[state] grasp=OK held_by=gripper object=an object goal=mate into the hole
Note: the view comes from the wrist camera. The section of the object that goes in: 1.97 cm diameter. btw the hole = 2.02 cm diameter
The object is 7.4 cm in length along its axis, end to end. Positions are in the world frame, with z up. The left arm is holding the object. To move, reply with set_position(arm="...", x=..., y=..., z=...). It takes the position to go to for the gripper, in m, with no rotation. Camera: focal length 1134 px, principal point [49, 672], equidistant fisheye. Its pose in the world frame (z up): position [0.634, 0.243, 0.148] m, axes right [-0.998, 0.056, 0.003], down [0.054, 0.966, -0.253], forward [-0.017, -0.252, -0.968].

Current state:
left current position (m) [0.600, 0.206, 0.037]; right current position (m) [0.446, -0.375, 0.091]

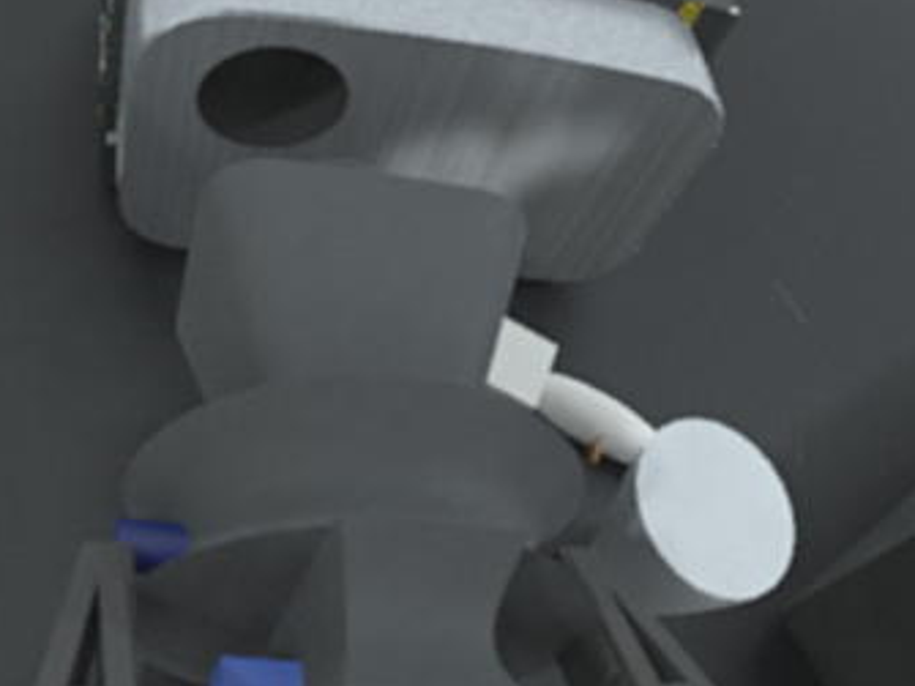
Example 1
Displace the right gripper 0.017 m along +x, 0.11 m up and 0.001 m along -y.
set_position(arm="right", x=0.463, y=-0.376, z=0.201)
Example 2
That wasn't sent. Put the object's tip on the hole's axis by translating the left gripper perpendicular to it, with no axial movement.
set_position(arm="left", x=0.608, y=0.205, z=0.040)
